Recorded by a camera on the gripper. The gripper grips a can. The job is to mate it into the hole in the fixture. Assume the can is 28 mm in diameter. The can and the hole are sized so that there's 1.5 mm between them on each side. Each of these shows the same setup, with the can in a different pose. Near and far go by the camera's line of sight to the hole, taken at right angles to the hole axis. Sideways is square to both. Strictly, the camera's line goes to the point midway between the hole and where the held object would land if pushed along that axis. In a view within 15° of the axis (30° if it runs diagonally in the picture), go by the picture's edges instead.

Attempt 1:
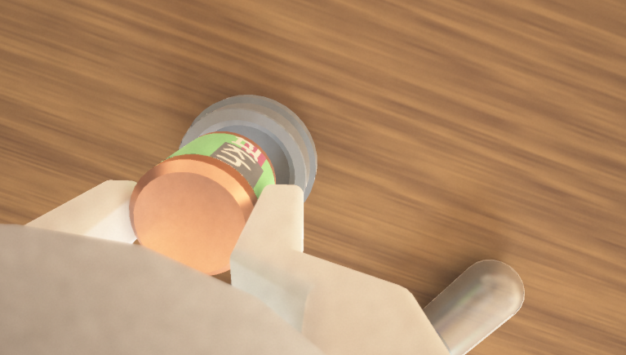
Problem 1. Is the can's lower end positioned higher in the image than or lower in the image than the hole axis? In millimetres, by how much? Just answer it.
Higher, 3 mm
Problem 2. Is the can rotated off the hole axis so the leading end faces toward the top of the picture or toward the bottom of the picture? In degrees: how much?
0°
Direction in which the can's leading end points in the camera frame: [0.04, -0.34, 0.94]

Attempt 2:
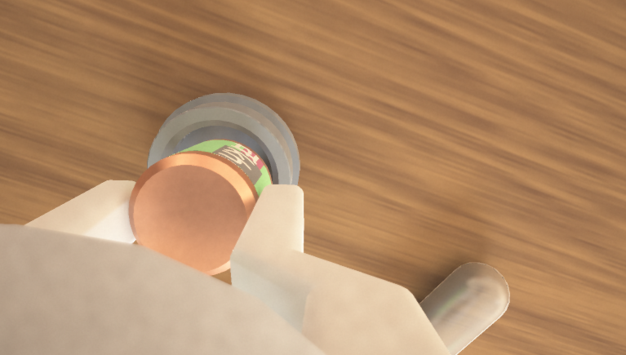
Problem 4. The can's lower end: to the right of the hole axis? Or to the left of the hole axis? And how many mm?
Right, 2 mm
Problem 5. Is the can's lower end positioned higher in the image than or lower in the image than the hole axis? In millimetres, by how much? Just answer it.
Lower, 1 mm
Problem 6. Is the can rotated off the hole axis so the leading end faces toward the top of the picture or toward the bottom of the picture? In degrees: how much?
Down, 7°
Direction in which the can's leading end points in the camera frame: [-0.01, -0.22, 0.98]

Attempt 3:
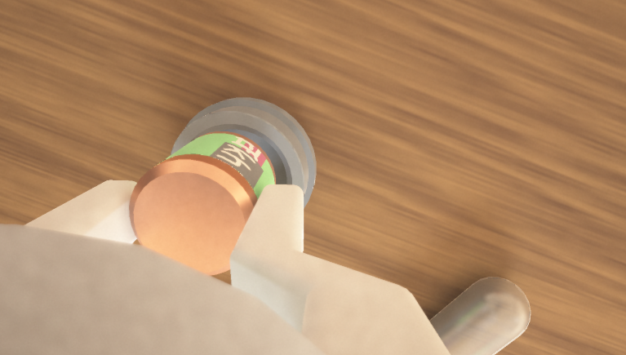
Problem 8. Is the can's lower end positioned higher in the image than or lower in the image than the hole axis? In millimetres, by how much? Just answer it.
Higher, 3 mm
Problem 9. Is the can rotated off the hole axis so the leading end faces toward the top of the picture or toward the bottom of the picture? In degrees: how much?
0°
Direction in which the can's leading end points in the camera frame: [0.04, -0.34, 0.94]

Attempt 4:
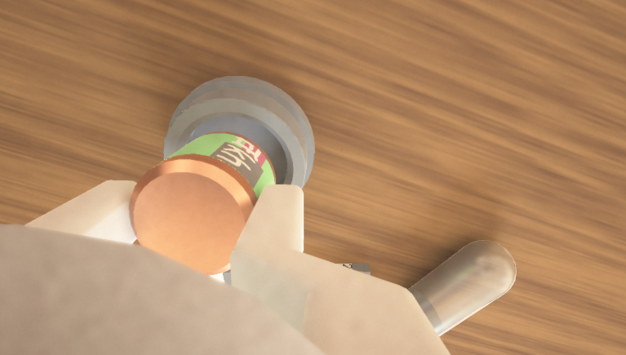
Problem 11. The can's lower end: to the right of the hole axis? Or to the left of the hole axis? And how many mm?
0 mm
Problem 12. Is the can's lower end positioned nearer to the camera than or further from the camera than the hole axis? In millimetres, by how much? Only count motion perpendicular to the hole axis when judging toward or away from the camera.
Further, 1 mm
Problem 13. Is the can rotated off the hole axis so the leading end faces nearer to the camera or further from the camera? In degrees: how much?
Further, 10°
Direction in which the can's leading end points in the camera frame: [0.04, -0.34, 0.94]

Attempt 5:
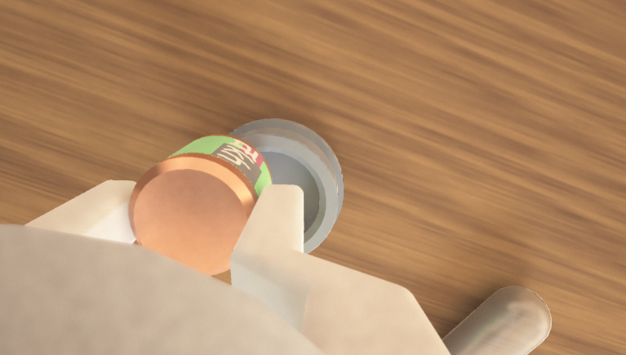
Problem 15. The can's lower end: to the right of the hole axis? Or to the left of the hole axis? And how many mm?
Left, 14 mm
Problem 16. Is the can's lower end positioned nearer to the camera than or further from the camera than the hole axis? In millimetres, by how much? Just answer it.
Nearer, 1 mm
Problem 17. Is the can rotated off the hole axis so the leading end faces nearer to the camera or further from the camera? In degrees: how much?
Further, 2°
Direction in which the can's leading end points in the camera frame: [-0.01, -0.29, 0.96]

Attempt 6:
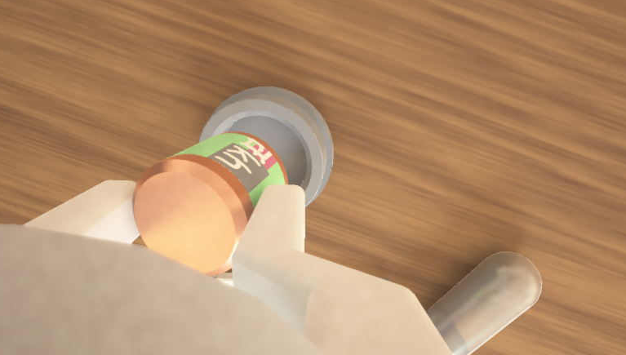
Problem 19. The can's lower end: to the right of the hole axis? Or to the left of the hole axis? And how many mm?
0 mm
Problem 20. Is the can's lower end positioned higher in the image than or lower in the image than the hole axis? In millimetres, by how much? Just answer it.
Higher, 1 mm
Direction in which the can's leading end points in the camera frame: [0.23, -0.34, 0.91]

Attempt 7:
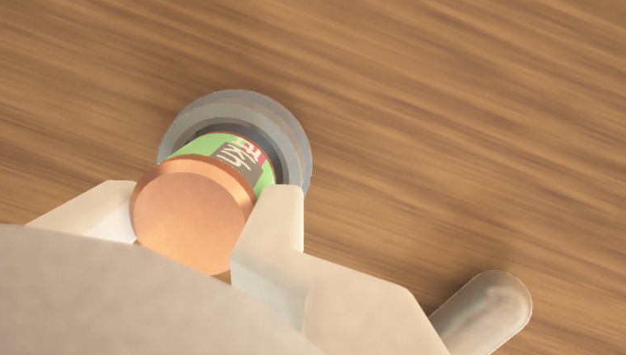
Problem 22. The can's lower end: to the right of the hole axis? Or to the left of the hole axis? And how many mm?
0 mm
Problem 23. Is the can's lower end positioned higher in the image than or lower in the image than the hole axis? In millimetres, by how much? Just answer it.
0 mm
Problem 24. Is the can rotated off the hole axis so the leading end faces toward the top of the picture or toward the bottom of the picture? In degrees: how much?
0°
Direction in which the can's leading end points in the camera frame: [0.04, -0.34, 0.94]

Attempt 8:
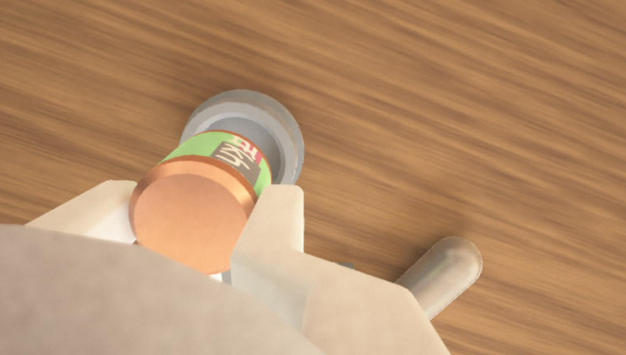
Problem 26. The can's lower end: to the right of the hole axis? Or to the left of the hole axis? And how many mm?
Right, 3 mm
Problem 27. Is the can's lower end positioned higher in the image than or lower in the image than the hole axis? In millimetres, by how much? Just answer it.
Higher, 5 mm
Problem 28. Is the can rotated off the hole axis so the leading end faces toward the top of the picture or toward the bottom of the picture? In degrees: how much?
0°
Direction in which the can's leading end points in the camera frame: [-0.02, -0.36, 0.93]
